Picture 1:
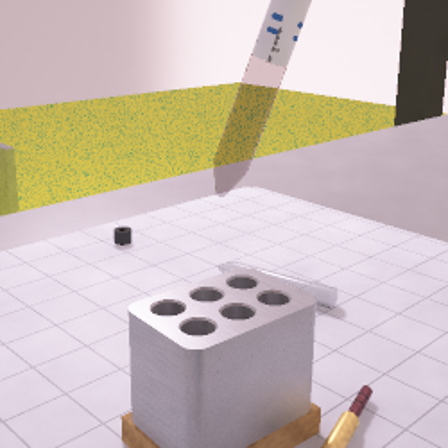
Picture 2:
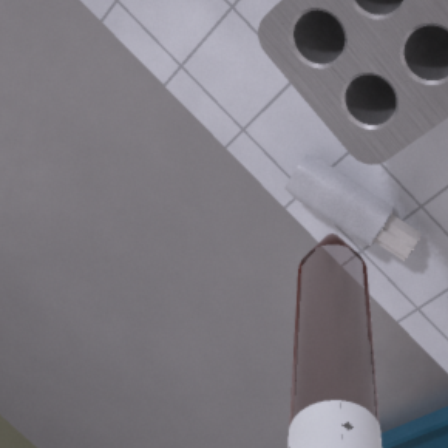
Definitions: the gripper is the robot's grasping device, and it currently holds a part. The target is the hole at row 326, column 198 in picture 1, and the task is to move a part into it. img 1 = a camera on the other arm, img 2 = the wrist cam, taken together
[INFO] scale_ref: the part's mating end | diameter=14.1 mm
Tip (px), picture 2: [332, 240]
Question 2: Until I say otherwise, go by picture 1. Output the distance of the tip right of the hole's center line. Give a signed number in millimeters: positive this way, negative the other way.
9
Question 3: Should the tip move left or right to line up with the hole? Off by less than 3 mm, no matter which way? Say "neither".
Left
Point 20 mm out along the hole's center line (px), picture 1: [198, 283]
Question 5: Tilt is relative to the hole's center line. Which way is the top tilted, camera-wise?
Toward the camera.
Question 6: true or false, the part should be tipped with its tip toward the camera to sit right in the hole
true
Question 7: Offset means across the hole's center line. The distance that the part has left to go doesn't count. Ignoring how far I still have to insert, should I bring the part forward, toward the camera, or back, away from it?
I should bring it back.
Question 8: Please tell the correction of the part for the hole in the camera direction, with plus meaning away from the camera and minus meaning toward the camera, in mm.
+9 mm
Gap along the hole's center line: 62 mm
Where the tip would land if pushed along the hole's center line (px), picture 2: [400, 132]
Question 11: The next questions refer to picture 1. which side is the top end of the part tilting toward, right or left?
right
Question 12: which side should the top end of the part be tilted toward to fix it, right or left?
left
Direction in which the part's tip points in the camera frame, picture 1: [-0.33, 0.90, 0.28]
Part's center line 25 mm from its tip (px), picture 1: [241, 136]
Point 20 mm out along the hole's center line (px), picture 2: [348, 127]
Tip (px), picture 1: [219, 195]
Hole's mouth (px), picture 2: [369, 101]
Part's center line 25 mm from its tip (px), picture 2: [333, 311]
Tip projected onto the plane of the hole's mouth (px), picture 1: [218, 336]
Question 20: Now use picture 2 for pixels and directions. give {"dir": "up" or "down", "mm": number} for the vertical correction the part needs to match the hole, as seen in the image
{"dir": "up", "mm": 8}
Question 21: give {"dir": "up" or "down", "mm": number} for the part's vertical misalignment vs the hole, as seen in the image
{"dir": "down", "mm": 8}
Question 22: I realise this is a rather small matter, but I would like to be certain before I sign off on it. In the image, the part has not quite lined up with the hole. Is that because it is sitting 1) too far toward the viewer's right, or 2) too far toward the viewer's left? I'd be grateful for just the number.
1
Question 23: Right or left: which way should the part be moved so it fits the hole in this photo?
left
